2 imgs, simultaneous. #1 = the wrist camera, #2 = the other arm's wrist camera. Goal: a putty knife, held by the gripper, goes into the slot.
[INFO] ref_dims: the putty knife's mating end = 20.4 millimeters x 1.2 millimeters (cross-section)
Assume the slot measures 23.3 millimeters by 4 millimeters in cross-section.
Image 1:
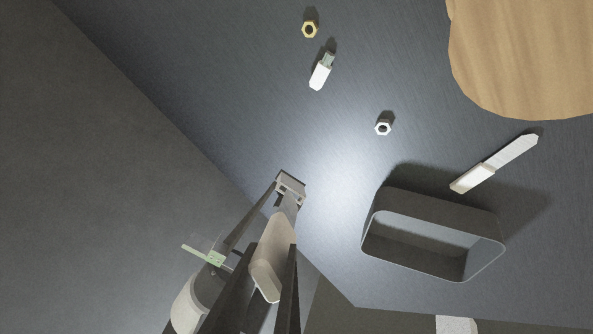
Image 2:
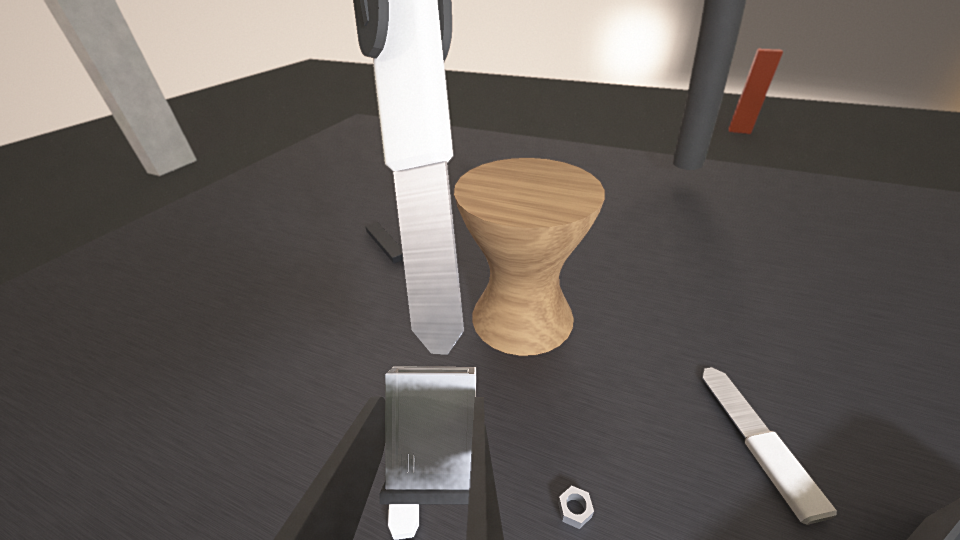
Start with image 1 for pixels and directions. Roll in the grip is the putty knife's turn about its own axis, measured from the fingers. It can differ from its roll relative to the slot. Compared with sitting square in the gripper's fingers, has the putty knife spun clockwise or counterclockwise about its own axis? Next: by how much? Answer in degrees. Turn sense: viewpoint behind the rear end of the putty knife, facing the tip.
28° counterclockwise

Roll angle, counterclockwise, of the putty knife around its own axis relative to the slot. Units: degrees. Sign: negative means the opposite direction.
-29

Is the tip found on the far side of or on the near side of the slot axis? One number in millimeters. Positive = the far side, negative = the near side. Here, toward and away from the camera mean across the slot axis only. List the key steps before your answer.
Image 1: tip at (293, 196), slot at (290, 193)
Image 2: tip at (439, 353), slot at (432, 369)
Let g be the gap along the axis, d the offset away from image 1's camera, and s the offset to the right in image 1
s ≈ 2.1 mm
In image 1 it looks 2.6 mm out along the axis: 0.32 g + 0.95 d - 0.01 s = 2.6
In image 2 it looks 5.2 mm out along the axis: 0.97 g - 0.23 d + 0.12 s = 5.2
Solving: g = 5.3 mm, d = 1.0 mm
=> 1.0

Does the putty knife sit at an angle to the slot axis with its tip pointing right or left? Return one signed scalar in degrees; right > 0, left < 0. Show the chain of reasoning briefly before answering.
Tip at (293, 196)
50 mm back along its center line: (286, 219)
If it were straight, that would be at (294, 219)
The difference has a component of 8.6 px left
At about 1.42 px/mm, that's 8.6 / 1.42 = 6.1 mm
Its rear end leans asin(6.1 / 50) = 7° that way, so its tip points right
=> 7

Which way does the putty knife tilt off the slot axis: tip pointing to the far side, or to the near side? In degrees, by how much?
1° to the far side

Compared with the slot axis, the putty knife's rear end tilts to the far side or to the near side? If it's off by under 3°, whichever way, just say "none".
none
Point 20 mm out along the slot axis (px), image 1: (291, 201)
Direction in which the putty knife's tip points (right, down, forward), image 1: [0.06, -0.23, 0.97]
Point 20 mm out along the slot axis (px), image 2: (432, 310)
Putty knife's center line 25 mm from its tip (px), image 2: (431, 279)
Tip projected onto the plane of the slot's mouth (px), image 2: (439, 369)
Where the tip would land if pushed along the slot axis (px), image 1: (293, 194)
